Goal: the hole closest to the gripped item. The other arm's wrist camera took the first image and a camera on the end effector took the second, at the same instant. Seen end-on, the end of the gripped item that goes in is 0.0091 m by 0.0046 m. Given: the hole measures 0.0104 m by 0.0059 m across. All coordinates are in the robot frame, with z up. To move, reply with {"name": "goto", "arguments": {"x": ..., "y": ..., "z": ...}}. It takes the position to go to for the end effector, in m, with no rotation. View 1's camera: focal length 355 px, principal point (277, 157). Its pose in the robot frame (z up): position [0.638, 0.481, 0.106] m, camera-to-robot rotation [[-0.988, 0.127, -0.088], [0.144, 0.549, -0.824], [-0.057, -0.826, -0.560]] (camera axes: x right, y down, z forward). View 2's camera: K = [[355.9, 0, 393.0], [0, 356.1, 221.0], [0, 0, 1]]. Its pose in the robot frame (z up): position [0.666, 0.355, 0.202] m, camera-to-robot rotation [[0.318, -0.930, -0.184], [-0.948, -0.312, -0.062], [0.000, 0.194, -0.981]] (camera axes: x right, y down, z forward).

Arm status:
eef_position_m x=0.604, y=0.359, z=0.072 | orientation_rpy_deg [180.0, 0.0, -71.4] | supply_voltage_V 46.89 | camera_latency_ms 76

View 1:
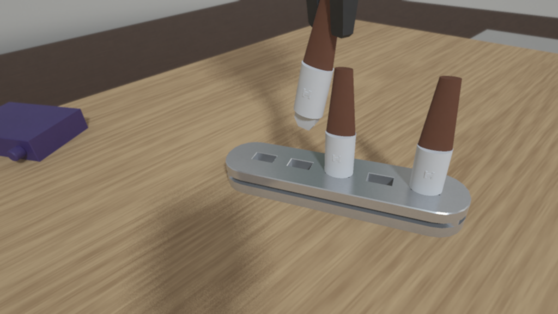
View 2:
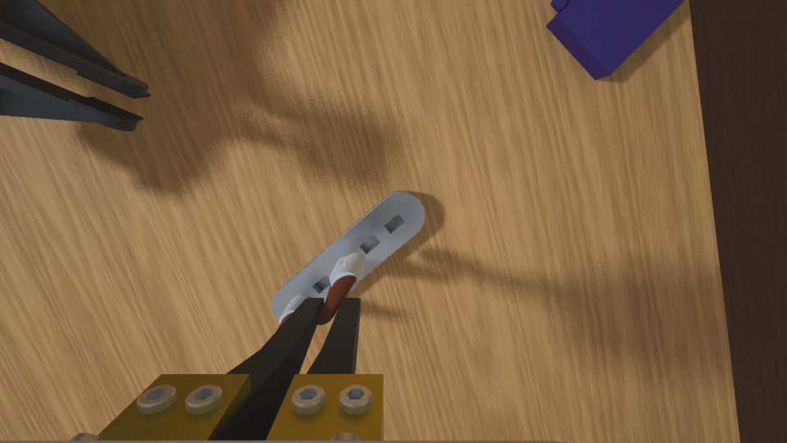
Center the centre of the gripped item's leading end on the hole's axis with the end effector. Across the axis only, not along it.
{"name": "goto", "arguments": {"x": 0.606, "y": 0.355, "z": 0.072}}
